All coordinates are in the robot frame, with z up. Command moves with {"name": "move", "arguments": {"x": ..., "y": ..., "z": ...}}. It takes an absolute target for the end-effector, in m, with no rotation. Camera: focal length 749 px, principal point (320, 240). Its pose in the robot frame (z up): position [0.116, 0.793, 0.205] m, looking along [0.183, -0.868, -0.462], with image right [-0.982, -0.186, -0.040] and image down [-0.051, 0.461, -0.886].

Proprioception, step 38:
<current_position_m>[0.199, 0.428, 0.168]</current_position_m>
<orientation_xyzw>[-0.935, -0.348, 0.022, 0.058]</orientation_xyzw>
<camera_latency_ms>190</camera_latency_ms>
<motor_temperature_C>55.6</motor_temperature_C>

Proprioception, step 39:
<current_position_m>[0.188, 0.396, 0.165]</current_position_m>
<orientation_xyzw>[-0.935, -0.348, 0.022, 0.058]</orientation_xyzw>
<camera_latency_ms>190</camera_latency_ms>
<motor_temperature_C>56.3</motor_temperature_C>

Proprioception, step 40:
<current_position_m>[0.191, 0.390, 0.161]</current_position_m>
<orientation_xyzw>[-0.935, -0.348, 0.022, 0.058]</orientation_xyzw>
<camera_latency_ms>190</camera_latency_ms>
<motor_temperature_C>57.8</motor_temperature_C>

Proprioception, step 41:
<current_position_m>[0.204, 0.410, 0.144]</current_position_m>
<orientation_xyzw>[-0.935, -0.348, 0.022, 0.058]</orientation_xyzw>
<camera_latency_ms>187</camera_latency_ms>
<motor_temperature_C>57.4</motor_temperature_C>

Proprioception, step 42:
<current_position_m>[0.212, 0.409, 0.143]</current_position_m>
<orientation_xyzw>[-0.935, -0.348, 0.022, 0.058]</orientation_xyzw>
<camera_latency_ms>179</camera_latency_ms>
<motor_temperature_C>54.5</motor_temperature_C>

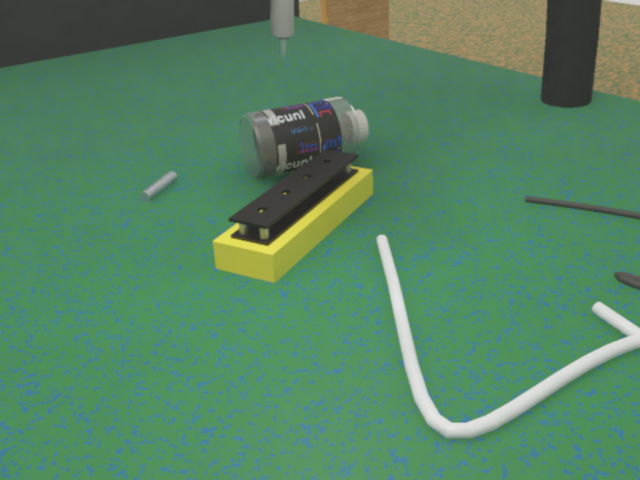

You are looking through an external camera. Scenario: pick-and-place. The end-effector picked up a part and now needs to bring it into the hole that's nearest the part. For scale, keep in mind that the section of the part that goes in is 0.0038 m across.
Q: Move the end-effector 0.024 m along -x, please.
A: {"name": "move", "arguments": {"x": 0.188, "y": 0.409, "z": 0.143}}

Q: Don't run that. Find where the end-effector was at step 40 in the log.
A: [0.191, 0.390, 0.161]
